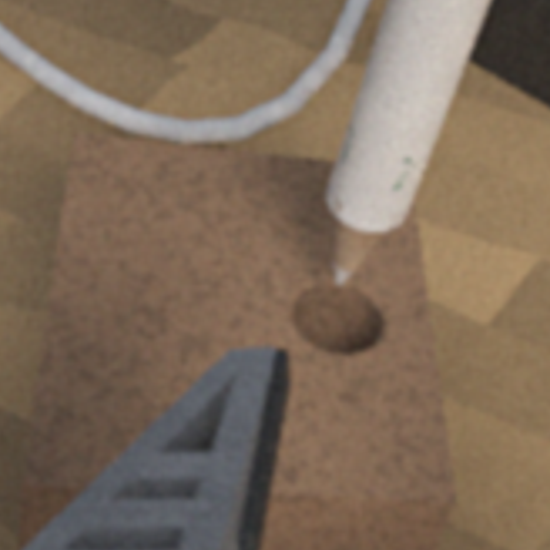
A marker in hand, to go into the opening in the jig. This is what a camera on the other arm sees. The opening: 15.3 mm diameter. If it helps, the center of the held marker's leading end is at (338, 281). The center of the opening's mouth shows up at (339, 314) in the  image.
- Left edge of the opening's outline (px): (295, 301)
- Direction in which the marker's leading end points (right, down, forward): [-0.29, 0.69, 0.67]
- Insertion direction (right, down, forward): [-0.25, 0.71, 0.66]
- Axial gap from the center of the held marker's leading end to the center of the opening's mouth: 7.9 mm
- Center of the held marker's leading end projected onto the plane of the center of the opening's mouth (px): (329, 313)

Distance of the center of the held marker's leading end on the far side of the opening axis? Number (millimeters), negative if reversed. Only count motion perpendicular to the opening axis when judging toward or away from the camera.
-0.3

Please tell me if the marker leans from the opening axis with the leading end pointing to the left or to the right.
Left

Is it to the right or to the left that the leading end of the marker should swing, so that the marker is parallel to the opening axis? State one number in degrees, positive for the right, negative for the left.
2

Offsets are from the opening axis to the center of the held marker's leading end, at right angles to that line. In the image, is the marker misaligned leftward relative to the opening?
Yes

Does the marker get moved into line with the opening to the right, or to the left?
right
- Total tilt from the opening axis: 2 degrees
